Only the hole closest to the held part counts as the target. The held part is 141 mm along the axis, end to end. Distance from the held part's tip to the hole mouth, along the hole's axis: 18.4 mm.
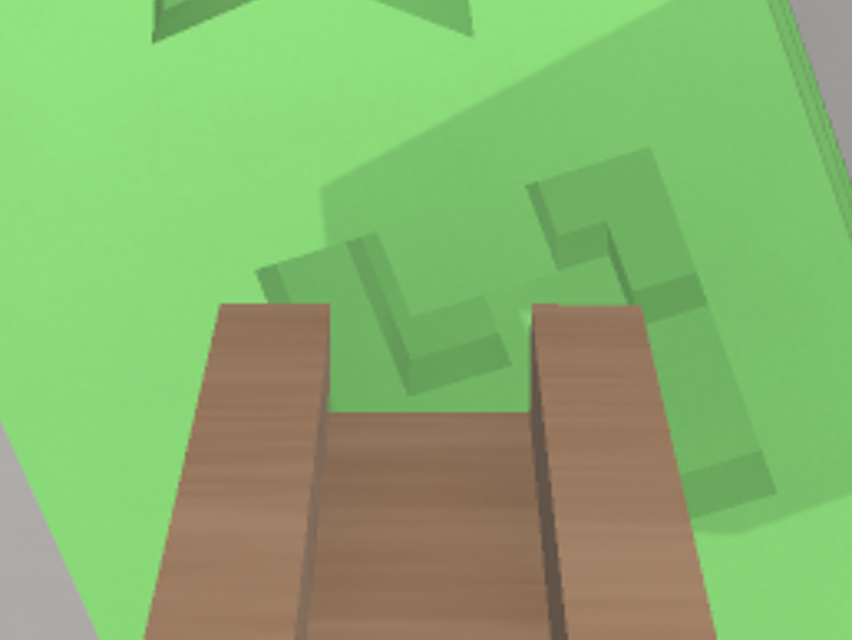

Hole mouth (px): (519, 383)
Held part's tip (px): (427, 504)
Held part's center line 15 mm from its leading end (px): (427, 593)
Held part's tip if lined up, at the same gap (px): (521, 508)
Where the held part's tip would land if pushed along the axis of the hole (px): (433, 379)

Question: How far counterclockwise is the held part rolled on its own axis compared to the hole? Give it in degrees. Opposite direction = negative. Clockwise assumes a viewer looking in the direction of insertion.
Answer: -20

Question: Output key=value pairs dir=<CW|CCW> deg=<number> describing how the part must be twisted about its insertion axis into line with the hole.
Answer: dir=CCW deg=20

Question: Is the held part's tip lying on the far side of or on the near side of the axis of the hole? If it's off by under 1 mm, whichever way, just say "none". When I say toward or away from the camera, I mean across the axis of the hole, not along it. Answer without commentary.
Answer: none

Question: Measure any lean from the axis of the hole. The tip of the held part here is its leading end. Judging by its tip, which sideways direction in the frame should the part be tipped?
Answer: Right

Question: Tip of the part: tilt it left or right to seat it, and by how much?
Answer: Right by 2°

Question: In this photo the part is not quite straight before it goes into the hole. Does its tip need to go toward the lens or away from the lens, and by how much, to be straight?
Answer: Toward the lens, 11°

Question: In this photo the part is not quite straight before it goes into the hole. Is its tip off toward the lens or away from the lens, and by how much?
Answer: Away from the lens, 11°
